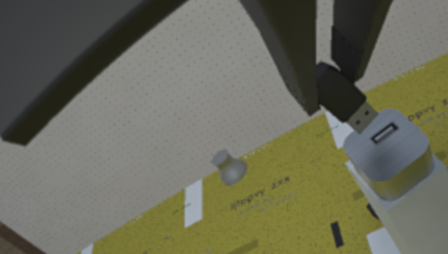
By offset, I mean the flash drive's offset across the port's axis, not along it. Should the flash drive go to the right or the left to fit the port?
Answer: It should go to the right.
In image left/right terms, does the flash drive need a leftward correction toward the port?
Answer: No
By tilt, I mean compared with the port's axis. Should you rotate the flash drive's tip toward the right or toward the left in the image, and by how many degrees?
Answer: Toward the left, 15°
